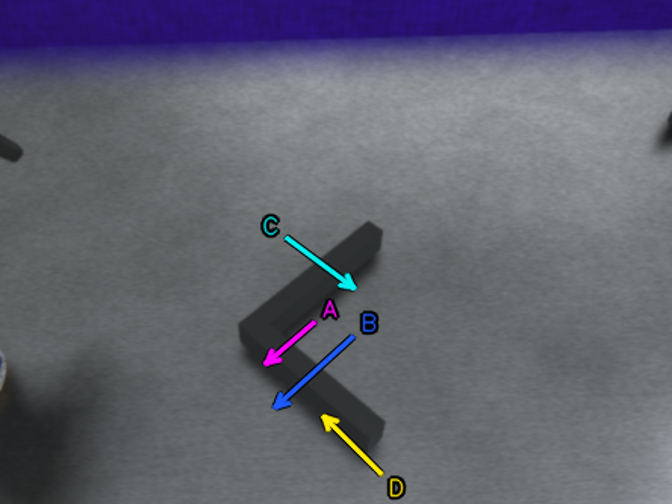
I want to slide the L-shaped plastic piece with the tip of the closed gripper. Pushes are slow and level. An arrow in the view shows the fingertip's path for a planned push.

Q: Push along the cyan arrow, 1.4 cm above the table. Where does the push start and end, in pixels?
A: From (287, 238) to (353, 287)

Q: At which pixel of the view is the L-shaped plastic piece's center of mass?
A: (315, 324)

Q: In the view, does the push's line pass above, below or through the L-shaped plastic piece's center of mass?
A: Above it

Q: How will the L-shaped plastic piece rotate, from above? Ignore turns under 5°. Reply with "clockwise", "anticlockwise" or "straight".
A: clockwise
